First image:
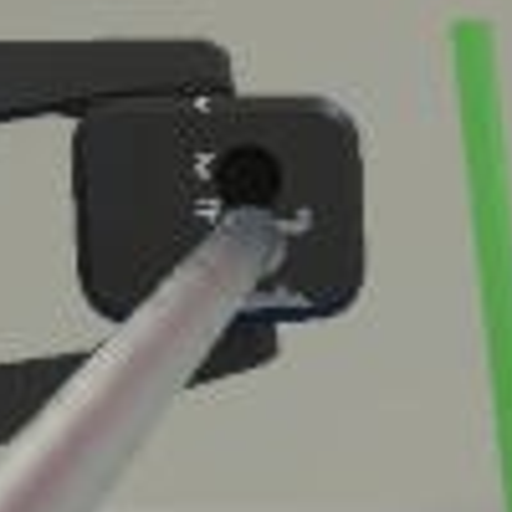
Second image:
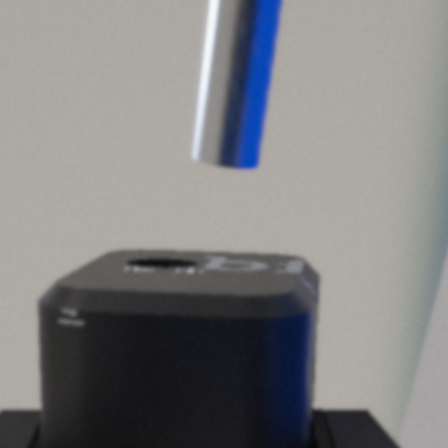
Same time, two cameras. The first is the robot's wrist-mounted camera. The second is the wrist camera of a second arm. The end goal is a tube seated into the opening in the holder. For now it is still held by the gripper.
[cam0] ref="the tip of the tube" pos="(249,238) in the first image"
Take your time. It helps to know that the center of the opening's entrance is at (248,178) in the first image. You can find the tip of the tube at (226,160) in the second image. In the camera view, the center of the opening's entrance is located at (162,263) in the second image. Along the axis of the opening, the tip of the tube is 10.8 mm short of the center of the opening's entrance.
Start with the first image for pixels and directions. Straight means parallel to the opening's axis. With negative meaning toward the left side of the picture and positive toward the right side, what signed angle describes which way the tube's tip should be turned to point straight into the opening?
-8°

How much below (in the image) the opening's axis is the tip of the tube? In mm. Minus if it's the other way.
7

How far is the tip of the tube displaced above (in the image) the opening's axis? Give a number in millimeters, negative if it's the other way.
-7

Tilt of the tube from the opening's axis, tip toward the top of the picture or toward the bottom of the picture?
Up
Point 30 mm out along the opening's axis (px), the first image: (253,173)
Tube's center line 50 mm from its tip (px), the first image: (181,321)
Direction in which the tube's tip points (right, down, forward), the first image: [0.01, -0.30, 0.95]
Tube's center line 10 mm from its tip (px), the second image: (239,59)
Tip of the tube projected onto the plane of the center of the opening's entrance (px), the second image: (223,265)
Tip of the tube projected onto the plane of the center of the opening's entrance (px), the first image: (247,237)
